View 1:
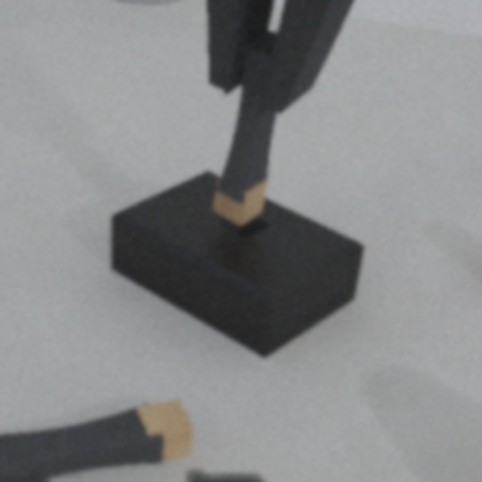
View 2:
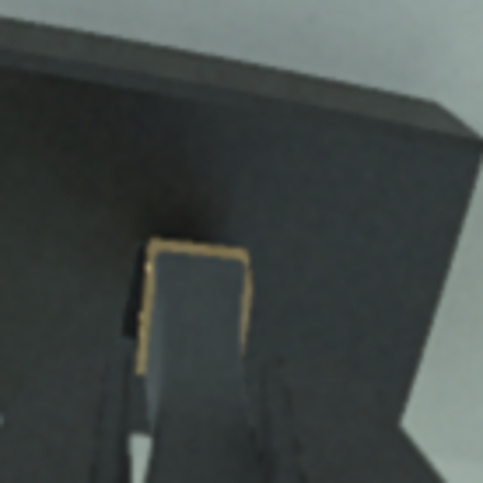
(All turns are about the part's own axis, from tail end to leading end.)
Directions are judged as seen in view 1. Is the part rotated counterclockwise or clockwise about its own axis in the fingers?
Clockwise

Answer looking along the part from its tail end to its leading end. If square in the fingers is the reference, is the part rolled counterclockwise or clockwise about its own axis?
Clockwise

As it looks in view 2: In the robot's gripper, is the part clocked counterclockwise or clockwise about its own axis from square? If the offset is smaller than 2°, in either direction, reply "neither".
Clockwise
